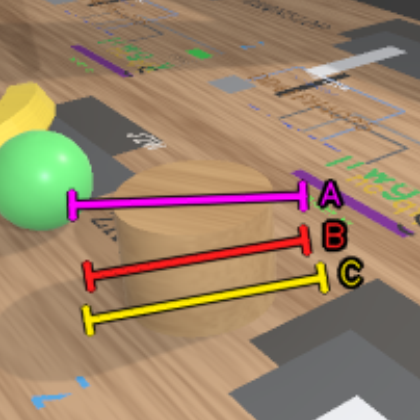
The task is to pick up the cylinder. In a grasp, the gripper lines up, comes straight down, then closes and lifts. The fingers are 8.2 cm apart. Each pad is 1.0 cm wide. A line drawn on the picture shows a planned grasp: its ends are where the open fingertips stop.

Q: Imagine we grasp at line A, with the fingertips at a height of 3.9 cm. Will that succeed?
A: Yes.
